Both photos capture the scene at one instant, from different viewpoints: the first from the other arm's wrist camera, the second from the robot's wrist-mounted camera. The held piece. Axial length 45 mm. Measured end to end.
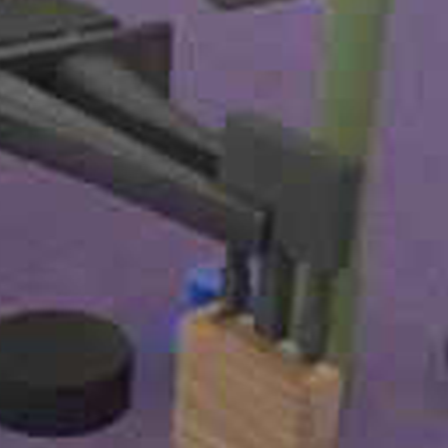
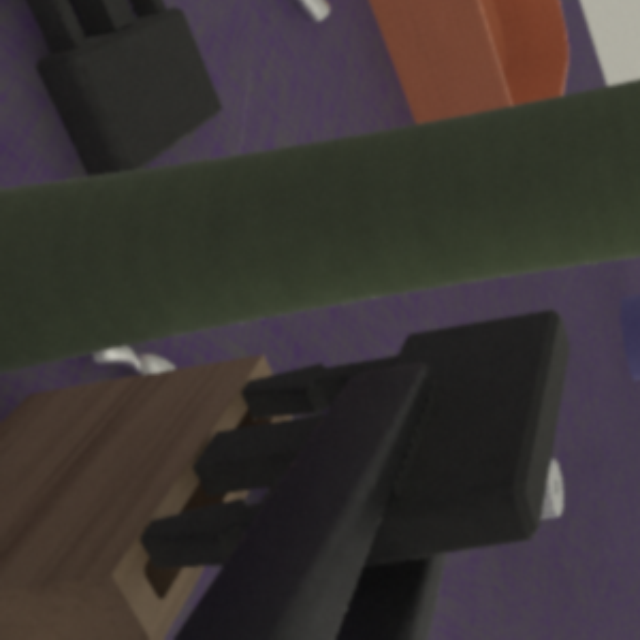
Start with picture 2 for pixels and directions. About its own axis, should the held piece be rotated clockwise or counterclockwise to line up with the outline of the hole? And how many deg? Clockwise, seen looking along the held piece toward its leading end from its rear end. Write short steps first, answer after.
Across its leading end, its midline runs from (201, 449) to (216, 478)
Matched to the hole, that would run from (201, 449) to (216, 478)
So it's rolled about 0°
Answer: 0°
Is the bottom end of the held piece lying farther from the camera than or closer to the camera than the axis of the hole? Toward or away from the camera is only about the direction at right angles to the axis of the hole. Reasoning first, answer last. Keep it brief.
Picture 2: leading end at (208, 464), hole at (217, 481)
Picture 1: leading end at (270, 337), hole at (259, 343)
Let g be the gap along the axis, d the offset away from picture 2's camera, and s the offset downward in picture 2
s ≈ -2.3 mm
In picture 2 it looks -1.0 mm out along the axis: 0.84 g + 0.54 d + 0.01 s = -1.0
In picture 1 it looks 1.5 mm out along the axis: 0.87 g - 0.49 d - 0.04 s = 1.5
Solving: g = 0.3 mm, d = -2.3 mm
Answer: Closer
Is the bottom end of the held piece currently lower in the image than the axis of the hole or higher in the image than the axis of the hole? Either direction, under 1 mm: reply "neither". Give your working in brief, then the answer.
Leading end at (208, 464), hole at (217, 481)
Gap along the axis ≈ 0.3 mm
Pushed straight in, it lands at (206, 464)
Its miss has a component of 19.2 px up in the image
Scale that way ≈ 8.22 px/mm
Offset = 19.2 / 8.22 = 2.3 mm
Answer: Higher
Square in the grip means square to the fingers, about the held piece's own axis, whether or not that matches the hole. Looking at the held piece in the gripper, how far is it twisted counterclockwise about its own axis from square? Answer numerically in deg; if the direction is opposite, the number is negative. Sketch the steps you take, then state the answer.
Across its leading end, its midline runs from (201, 449) to (216, 478)
Square in the fingers, that would run from (201, 449) to (216, 478)
So it's rolled about 0°
Answer: 0
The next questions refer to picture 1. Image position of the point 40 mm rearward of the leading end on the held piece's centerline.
(288, 160)
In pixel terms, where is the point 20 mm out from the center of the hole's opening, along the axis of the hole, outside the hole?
(268, 257)
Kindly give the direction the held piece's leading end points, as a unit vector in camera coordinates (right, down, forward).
[-0.08, 0.89, 0.44]
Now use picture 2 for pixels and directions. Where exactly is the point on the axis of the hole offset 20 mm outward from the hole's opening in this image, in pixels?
(365, 458)
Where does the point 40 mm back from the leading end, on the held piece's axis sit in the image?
(510, 414)
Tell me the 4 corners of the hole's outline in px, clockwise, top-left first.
(262, 386), (275, 415), (161, 603), (141, 570)
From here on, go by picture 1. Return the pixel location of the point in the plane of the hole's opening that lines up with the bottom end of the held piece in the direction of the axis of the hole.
(270, 338)
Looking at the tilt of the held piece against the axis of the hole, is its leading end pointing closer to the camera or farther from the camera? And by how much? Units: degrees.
Closer, 1°
